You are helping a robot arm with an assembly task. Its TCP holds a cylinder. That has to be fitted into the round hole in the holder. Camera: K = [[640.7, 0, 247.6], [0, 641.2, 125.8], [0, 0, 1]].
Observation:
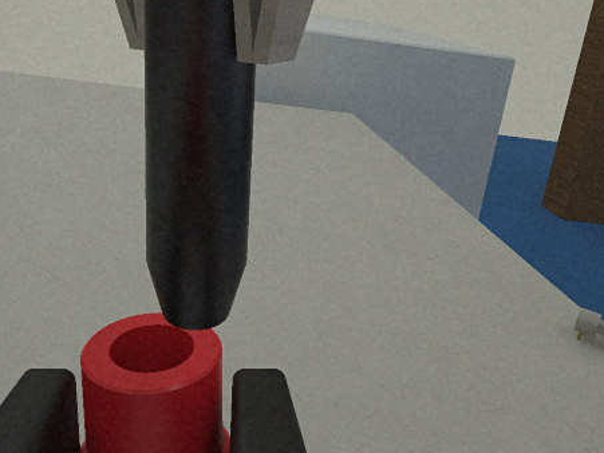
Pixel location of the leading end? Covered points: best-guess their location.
(196, 309)
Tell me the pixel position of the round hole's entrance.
(152, 347)
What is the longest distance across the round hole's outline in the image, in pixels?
86
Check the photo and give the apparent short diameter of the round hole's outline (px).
47
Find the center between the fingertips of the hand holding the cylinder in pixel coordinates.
(206, 54)
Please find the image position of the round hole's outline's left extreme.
(109, 350)
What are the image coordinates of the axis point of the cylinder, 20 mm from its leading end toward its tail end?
(199, 147)
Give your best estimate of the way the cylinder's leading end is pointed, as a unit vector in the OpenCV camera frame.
[-0.04, 0.95, 0.32]
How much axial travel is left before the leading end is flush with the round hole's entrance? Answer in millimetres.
12.0 mm
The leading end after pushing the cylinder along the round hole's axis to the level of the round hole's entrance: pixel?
(197, 399)
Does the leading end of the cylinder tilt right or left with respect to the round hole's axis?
Left
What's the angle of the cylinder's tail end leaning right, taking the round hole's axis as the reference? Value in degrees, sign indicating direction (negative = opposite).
2
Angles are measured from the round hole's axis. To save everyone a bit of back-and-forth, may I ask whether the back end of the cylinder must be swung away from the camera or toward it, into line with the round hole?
Away
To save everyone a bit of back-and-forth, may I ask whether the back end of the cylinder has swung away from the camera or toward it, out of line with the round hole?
Toward
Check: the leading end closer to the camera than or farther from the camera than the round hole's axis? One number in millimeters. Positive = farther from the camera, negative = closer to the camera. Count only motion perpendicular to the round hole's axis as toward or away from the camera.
-11.9
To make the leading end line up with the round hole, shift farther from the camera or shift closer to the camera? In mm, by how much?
11.9 mm farther
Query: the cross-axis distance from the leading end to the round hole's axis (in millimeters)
13.1
